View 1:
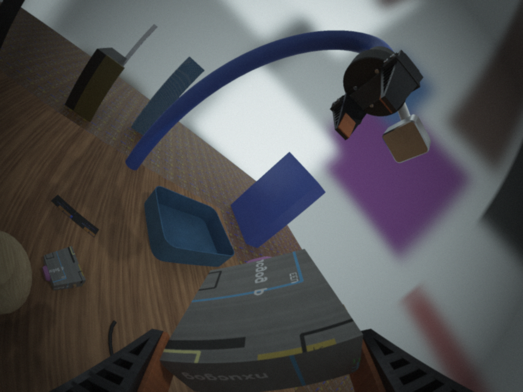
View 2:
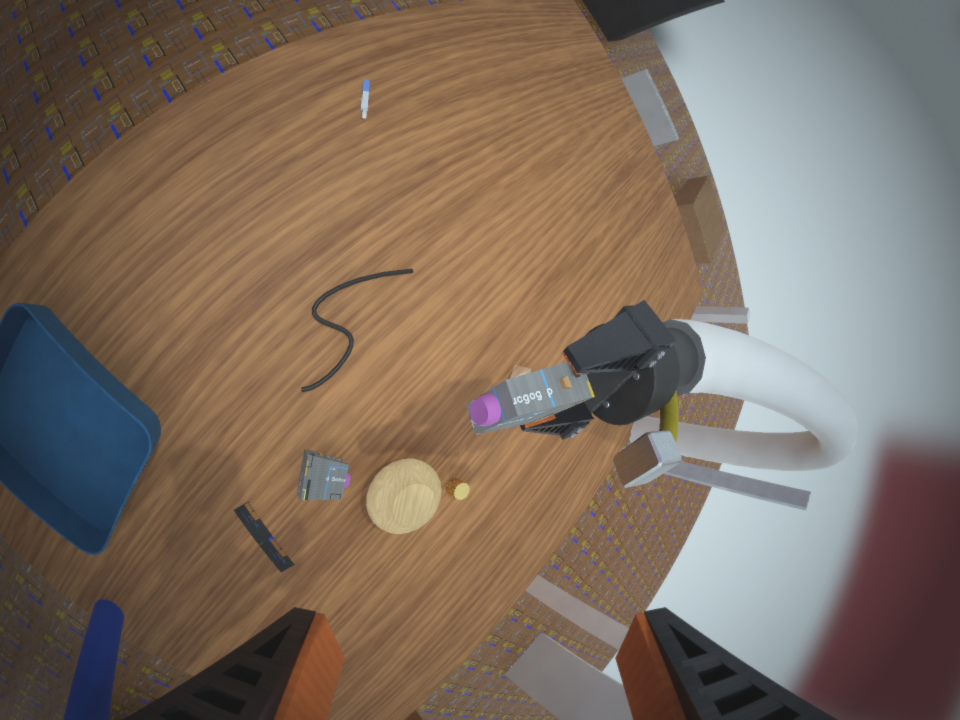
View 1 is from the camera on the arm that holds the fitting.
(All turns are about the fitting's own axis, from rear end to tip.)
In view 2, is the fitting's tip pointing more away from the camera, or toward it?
toward
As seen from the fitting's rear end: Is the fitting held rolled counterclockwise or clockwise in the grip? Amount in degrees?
counterclockwise, 15.8°
